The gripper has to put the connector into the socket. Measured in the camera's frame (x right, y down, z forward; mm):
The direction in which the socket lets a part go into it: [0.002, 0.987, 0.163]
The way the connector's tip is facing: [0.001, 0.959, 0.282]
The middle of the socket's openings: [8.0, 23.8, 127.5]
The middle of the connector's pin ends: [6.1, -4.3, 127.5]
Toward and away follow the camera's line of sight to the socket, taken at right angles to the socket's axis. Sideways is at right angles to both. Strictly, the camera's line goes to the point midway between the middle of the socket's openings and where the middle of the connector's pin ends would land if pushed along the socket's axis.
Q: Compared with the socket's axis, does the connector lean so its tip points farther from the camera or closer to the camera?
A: farther

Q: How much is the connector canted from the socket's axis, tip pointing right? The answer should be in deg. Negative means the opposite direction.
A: 0

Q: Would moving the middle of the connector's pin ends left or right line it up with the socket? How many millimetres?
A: 2 mm right

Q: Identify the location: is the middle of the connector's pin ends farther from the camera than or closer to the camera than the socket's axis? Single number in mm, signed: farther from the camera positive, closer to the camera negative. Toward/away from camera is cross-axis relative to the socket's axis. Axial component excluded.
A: 5
